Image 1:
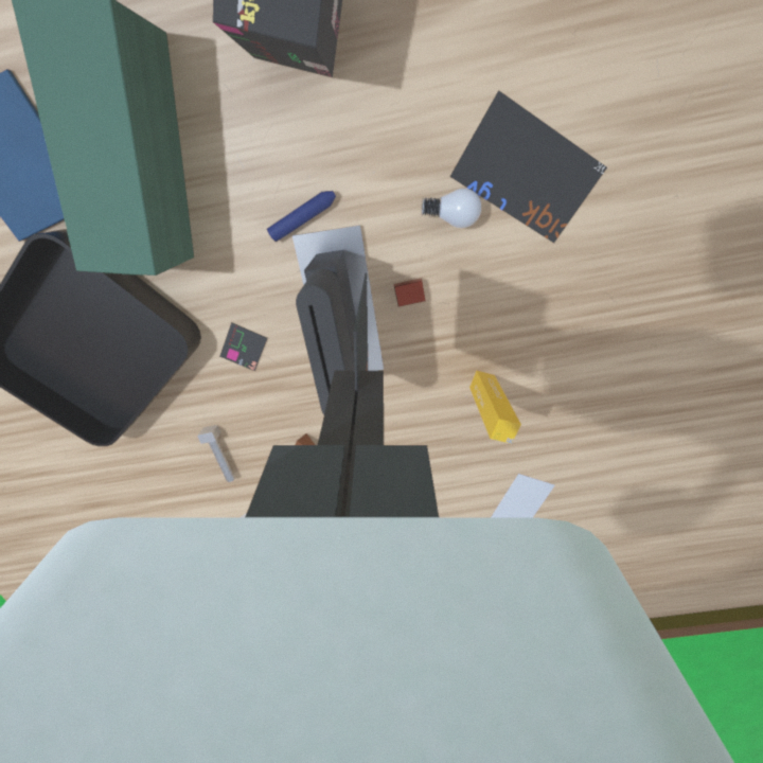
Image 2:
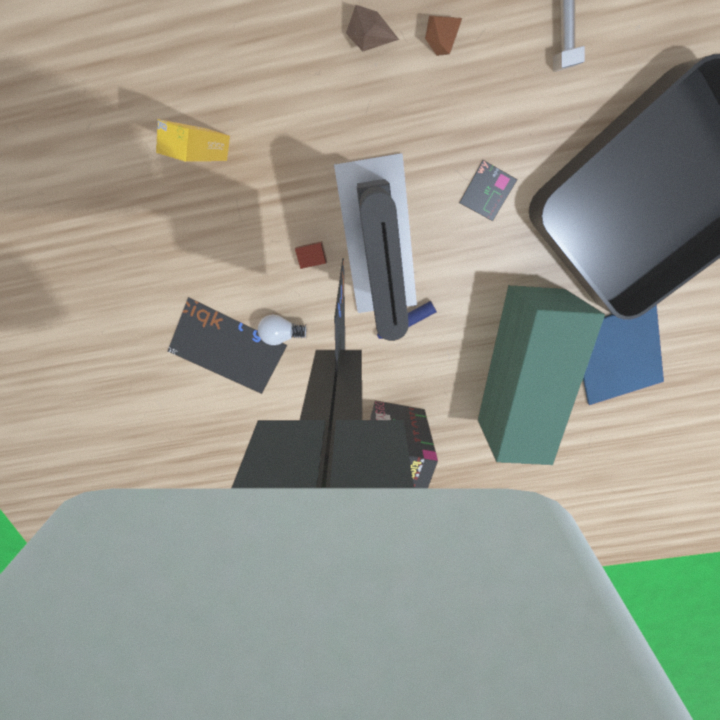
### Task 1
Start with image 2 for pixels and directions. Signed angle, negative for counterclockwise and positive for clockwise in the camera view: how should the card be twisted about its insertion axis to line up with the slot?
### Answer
-9°
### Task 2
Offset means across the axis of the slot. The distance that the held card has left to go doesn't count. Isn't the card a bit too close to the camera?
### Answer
No
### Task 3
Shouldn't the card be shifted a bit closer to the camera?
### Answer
Yes
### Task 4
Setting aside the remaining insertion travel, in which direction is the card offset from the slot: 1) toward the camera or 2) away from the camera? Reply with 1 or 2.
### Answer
2
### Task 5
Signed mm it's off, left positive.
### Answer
24.9 mm
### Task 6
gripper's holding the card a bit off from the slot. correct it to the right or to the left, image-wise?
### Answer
to the right
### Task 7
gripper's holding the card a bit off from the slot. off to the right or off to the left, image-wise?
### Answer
to the left
